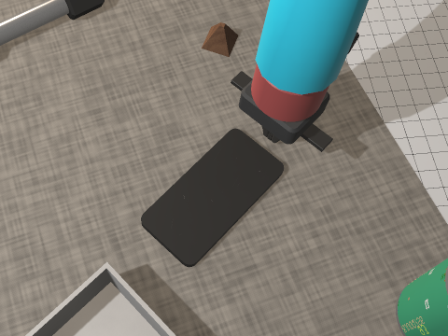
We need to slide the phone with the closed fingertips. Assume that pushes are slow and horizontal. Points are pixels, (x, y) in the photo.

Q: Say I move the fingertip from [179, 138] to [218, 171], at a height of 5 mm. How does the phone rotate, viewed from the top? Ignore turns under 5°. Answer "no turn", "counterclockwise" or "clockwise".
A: clockwise
